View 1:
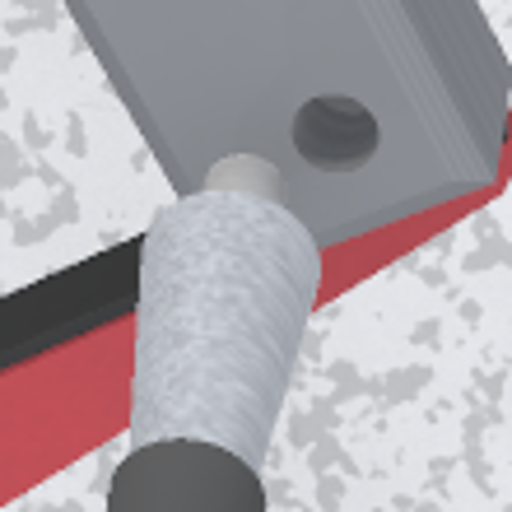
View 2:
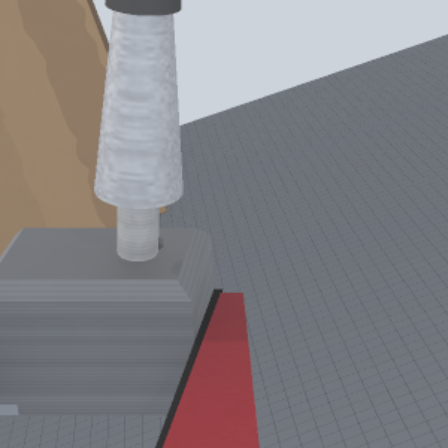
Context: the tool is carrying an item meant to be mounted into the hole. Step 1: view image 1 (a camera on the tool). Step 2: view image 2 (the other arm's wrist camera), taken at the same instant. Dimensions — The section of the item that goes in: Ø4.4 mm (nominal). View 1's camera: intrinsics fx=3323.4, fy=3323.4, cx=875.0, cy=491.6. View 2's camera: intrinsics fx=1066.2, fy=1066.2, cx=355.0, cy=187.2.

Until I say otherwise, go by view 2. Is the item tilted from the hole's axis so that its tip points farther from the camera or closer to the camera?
Farther
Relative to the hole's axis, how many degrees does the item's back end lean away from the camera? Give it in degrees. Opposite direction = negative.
-2
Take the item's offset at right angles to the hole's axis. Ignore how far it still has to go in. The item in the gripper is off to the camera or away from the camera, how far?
To the camera, 5 mm.
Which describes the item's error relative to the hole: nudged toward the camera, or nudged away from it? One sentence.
It's nudged toward the camera.
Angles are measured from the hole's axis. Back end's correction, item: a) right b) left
b
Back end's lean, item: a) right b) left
a
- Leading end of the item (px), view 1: x=245, y=187
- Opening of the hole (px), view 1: x=335, y=134
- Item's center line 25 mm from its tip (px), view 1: x=193, y=471
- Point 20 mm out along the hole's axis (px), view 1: x=287, y=316
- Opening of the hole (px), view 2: x=144, y=244
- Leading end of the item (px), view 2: x=137, y=252
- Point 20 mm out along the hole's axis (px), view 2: x=130, y=74
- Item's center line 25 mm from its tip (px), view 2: x=142, y=28
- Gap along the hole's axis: 2 mm
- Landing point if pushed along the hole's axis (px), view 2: x=138, y=265
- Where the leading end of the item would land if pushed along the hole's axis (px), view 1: x=249, y=173
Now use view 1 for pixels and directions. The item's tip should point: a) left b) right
b
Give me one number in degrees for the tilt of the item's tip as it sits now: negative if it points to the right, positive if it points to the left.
+3°
